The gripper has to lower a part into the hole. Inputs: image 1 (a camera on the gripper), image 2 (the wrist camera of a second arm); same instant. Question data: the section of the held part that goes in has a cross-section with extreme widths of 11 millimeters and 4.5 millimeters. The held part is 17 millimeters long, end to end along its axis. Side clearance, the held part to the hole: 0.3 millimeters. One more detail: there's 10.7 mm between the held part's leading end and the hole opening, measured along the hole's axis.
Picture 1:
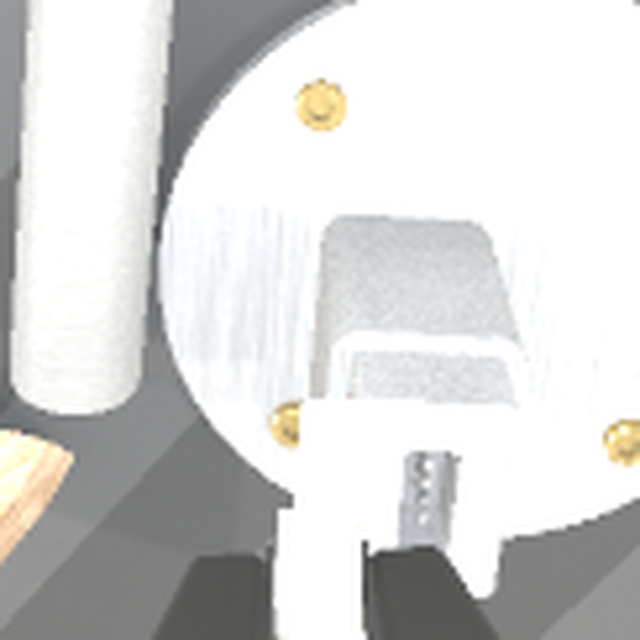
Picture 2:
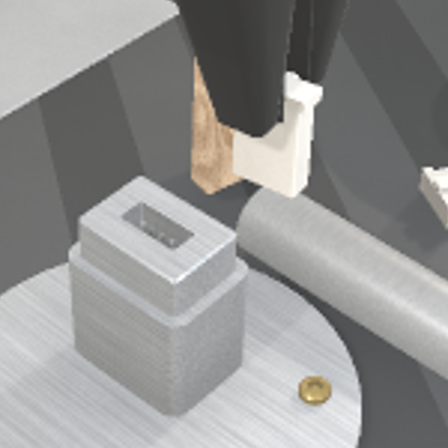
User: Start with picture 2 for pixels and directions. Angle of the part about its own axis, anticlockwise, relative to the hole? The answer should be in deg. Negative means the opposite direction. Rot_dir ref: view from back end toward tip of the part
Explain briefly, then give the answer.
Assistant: Across its tip, its midline runs from (238, 166) to (300, 192)
Matched to the hole, that would run from (241, 164) to (298, 194)
So it's rolled about 6° anticlockwise
Final answer: 6
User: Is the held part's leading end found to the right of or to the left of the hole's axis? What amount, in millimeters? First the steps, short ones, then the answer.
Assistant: Tip at (269, 179), hole at (157, 225)
Gap along the axis ≈ 10.7 mm
Pushed straight in, it lands at (266, 231)
Its miss has a component of 109.5 px to the right
Scale that way ≈ 6.44 px/mm
Offset = 109.5 / 6.44 = 17.0 mm
Final answer: Right, 17.0 mm
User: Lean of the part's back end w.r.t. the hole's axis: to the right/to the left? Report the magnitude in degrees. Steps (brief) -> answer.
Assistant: Tip at (269, 179)
10 mm back along its center line: (273, 124)
If it were straight, that would be at (272, 127)
The difference has a component of 1.2 px to the right
At about 6.86 px/mm, that's 1.2 / 6.86 = 0.2 mm
Its back end leans asin(0.2 / 10) = 1° that way, so its tip points to the left
Final answer: Right, 1°
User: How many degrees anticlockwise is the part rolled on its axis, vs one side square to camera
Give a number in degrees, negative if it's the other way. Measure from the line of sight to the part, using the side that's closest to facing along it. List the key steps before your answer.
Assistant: Across its tip, its midline runs from (238, 166) to (300, 192)
Square to the camera, that would run from (232, 177) to (306, 181)
So it's rolled about 30° clockwise
Final answer: -30
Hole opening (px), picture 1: (427, 504)
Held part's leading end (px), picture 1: (333, 451)
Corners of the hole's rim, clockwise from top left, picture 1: (405, 450), (461, 453), (448, 556), (394, 553)
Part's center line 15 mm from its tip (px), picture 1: (328, 595)
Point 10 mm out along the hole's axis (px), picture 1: (440, 586)
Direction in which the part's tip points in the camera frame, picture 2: [0.05, 0.88, 0.47]
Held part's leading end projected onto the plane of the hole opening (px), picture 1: (328, 371)
